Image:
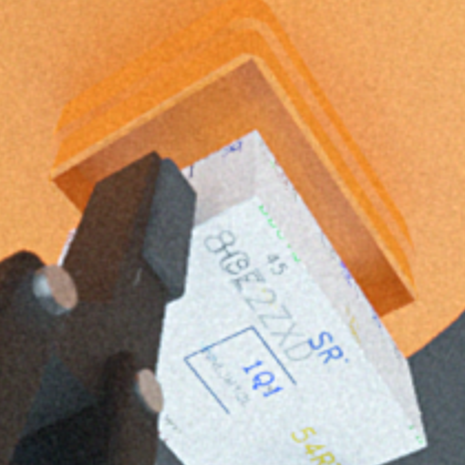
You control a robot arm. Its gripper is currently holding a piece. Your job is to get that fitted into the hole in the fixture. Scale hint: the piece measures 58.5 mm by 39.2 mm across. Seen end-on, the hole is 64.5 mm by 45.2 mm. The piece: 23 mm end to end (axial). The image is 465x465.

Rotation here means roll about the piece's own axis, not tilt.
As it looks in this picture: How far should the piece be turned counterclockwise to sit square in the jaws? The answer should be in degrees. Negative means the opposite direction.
0
